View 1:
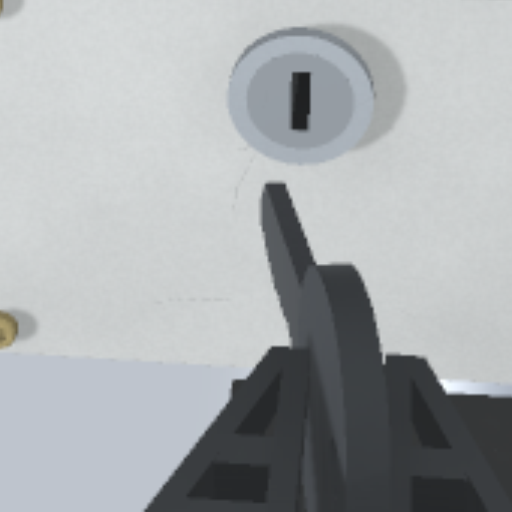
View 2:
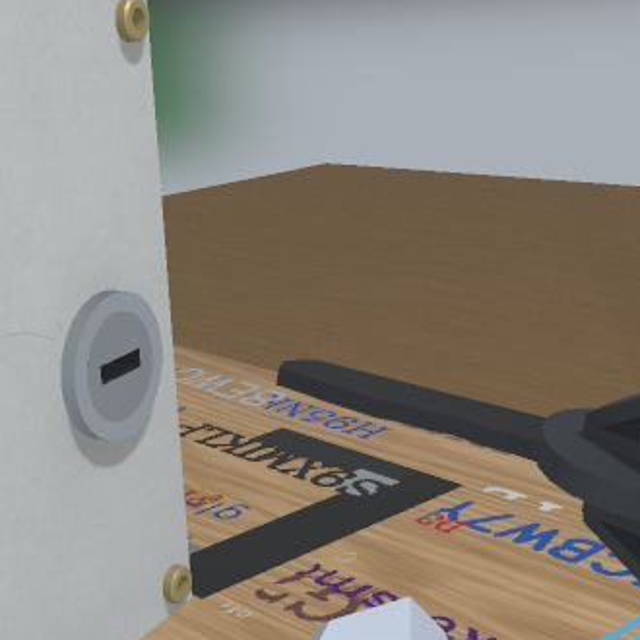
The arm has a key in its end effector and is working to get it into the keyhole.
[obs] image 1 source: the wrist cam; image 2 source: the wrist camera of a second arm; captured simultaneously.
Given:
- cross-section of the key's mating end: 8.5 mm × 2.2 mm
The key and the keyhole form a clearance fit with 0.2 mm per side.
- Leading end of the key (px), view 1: [270, 209]

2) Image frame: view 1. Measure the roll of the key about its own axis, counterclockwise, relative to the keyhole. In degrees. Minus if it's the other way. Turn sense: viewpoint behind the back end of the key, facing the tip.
0

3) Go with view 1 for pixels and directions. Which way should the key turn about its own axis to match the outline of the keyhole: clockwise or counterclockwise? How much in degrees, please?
0°
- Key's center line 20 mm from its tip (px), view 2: [448, 415]

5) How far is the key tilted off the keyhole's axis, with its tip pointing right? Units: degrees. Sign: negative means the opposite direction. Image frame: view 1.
-12
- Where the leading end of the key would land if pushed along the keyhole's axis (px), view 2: [120, 354]
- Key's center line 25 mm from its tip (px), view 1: [305, 316]
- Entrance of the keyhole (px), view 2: [120, 366]
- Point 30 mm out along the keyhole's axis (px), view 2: [330, 391]
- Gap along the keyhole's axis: 23 mm
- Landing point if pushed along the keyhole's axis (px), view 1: [289, 99]
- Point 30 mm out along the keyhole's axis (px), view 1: [277, 250]
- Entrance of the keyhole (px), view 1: [300, 101]
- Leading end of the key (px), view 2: [280, 372]

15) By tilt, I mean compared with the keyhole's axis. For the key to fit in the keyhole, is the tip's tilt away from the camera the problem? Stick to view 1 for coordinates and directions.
Yes

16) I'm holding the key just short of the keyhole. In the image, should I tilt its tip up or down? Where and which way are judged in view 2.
Down

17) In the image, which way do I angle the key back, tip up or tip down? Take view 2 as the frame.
Tip down
